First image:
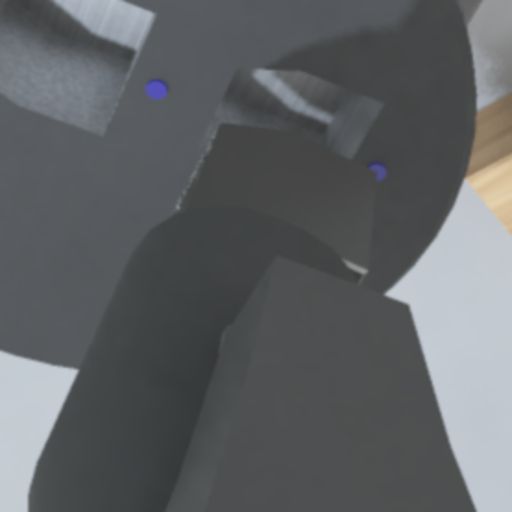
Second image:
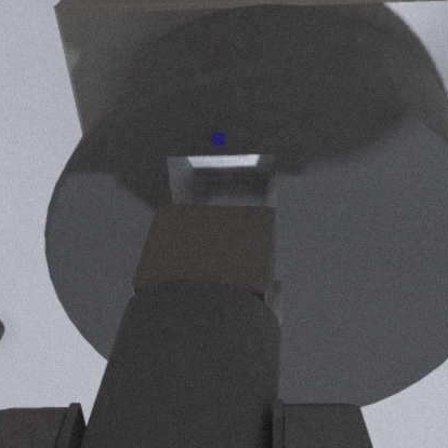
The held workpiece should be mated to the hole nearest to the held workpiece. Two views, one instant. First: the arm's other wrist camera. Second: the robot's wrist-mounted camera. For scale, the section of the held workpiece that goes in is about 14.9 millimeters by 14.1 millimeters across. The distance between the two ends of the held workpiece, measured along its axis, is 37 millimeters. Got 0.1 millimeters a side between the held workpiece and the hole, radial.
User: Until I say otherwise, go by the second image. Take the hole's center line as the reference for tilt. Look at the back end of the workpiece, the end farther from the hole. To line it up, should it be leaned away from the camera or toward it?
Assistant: Toward it

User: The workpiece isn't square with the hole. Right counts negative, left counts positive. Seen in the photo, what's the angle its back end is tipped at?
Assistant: 2°

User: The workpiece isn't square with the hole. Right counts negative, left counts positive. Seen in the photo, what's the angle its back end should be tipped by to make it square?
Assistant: -2°

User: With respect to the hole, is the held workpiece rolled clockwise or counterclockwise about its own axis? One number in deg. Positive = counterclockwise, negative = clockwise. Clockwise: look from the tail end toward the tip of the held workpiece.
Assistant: -2

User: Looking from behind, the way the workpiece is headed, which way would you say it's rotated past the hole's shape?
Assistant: Clockwise.
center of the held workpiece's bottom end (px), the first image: (269, 198)
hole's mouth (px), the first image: (284, 135)
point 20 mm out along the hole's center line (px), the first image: (268, 287)
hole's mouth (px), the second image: (224, 197)
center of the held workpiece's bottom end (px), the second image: (220, 243)
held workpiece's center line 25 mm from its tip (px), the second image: (185, 425)
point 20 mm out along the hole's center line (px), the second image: (207, 297)
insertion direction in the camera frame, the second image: [0.02, -0.48, 0.88]
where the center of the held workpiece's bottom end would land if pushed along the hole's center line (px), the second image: (227, 201)
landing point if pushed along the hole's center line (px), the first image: (276, 135)

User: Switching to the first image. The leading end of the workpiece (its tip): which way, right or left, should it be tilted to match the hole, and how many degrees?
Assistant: Left, 5°

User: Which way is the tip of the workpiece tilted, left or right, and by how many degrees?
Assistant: Right, 5 degrees
